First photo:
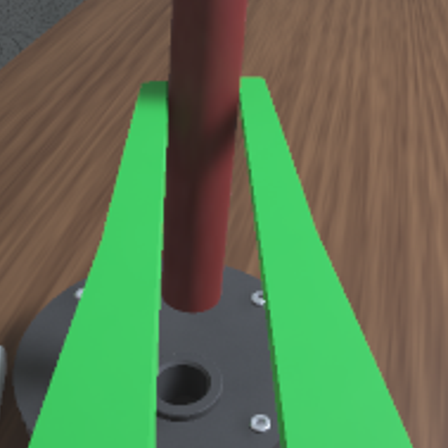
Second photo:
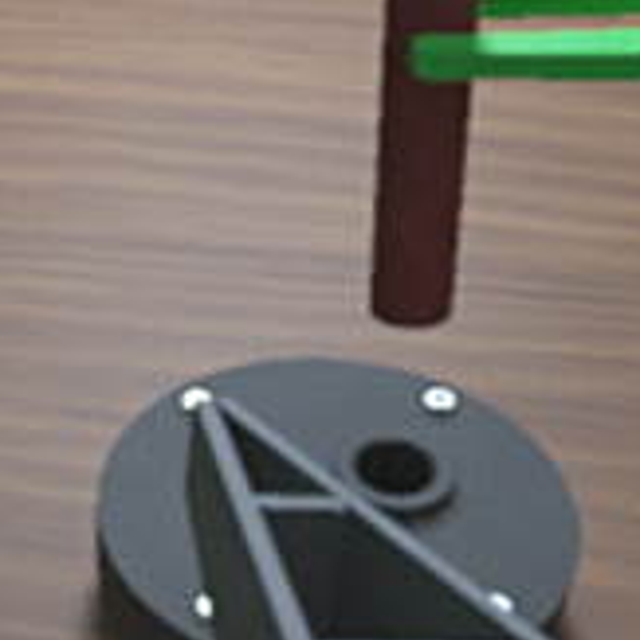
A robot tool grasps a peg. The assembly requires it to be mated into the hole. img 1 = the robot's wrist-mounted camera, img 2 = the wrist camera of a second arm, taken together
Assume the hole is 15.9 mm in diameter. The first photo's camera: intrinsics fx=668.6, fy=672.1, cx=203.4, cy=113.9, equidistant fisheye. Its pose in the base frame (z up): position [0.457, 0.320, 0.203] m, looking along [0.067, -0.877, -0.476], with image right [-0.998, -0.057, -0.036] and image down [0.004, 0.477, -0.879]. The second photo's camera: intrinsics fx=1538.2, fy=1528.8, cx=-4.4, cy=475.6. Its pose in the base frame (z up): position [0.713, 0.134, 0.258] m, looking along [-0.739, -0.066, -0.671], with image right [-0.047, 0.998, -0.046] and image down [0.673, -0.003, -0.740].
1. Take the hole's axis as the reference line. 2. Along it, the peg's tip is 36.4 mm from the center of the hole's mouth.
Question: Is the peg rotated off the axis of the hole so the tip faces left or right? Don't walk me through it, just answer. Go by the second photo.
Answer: right

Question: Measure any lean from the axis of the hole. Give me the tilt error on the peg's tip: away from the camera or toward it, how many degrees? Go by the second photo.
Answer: Toward the camera, 4°

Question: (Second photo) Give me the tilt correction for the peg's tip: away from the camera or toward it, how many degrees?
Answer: Away from the camera, 4°

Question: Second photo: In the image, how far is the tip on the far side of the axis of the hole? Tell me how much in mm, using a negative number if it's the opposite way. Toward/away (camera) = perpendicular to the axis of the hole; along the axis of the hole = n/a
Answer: 4.4

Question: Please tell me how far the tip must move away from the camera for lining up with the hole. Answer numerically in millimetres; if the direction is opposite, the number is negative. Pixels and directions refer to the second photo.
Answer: -4.4
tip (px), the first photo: (191,292)
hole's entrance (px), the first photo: (180,382)
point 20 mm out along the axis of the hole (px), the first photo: (176,337)
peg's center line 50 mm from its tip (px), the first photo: (202,119)
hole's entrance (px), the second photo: (394,466)
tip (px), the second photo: (410,308)
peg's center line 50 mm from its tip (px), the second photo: (428,57)
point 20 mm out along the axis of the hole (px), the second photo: (408,390)
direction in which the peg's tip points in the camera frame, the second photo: [0.10, 0.80, 0.60]
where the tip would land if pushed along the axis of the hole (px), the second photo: (386,451)
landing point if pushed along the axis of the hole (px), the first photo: (196,380)

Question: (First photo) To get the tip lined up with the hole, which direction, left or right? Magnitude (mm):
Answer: left, 4.8 mm

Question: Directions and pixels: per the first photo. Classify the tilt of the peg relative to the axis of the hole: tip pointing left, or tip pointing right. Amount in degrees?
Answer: left, 6 deg

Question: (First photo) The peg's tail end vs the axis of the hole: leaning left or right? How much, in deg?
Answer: right, 6 deg
